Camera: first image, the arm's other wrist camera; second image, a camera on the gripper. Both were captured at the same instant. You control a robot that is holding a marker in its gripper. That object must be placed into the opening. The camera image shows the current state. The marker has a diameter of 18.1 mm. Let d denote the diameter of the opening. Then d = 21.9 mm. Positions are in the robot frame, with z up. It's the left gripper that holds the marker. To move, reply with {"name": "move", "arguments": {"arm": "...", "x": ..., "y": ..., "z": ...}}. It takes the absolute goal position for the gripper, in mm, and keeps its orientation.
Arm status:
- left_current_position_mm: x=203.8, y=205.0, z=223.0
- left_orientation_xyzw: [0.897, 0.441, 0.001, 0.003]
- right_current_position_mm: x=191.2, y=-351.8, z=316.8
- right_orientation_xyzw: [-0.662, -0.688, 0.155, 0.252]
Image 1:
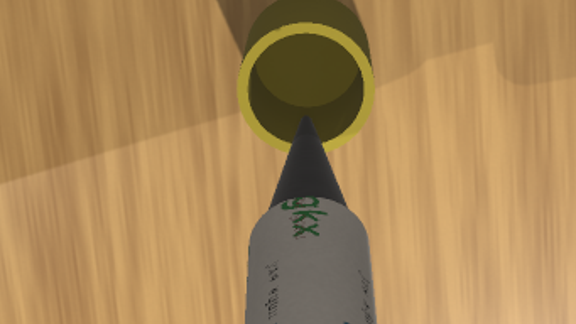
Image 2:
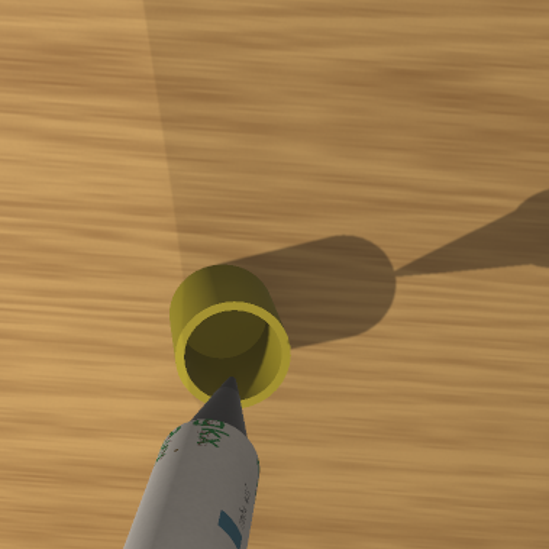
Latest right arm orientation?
[-0.662, -0.688, 0.155, 0.252]
